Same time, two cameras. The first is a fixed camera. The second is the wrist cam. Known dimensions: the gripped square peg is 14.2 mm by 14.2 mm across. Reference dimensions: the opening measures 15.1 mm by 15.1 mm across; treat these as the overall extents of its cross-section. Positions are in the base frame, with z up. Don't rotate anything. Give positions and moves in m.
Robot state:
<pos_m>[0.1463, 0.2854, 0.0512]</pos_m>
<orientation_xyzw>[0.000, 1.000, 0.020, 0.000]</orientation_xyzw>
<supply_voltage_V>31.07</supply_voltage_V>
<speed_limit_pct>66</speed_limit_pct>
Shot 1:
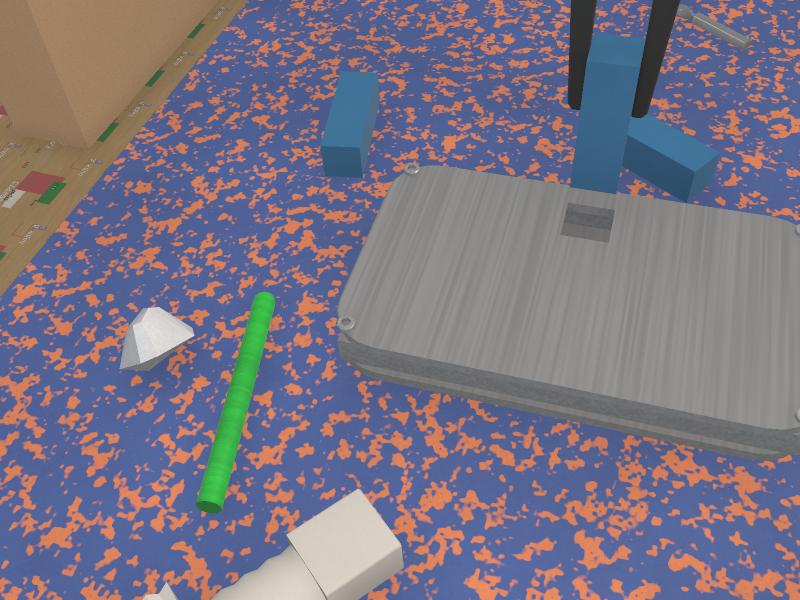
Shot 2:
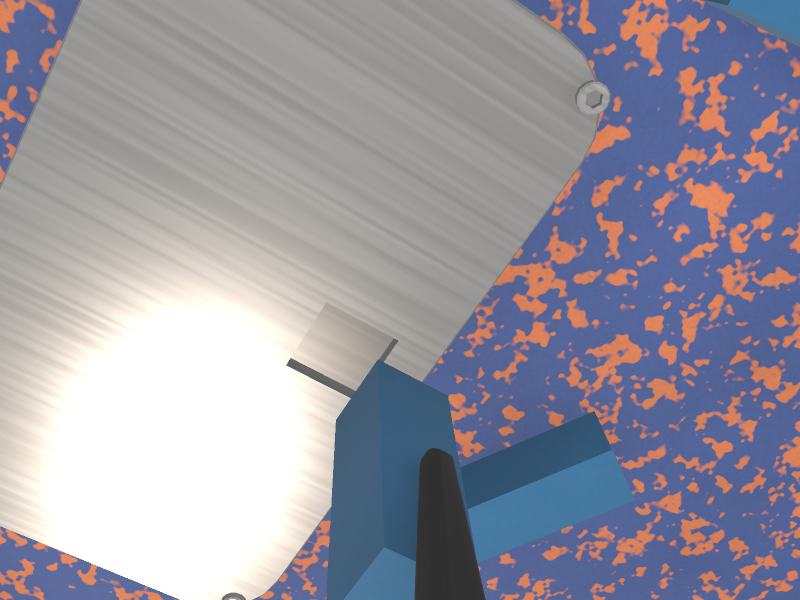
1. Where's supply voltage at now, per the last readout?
31.07 V
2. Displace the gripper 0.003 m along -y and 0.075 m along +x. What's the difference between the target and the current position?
[0.0750, -0.0030, 0.0000]
